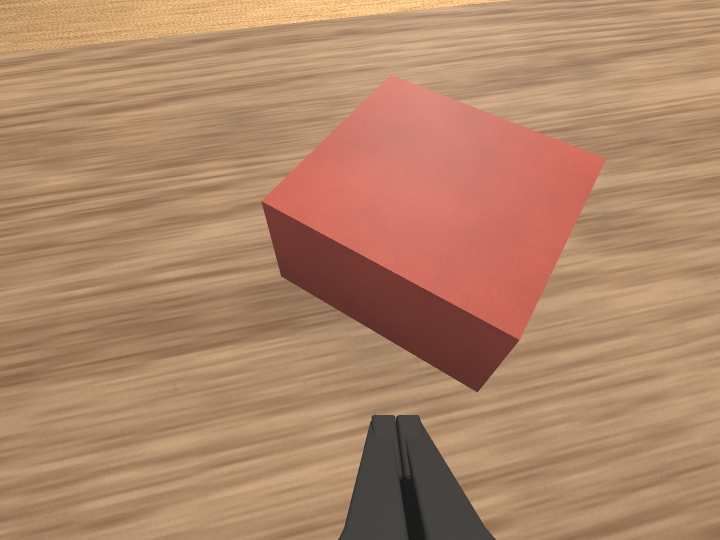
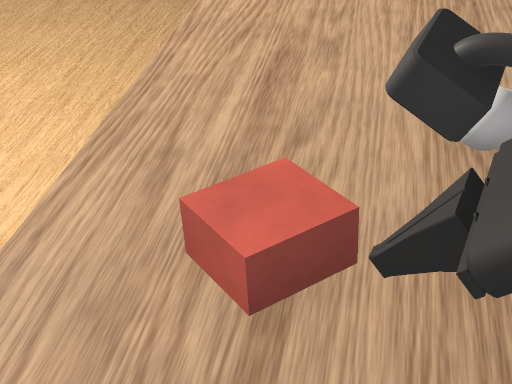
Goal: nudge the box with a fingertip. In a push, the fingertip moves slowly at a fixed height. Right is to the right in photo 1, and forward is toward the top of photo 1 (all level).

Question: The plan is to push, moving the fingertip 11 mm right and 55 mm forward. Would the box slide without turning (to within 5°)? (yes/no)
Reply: yes
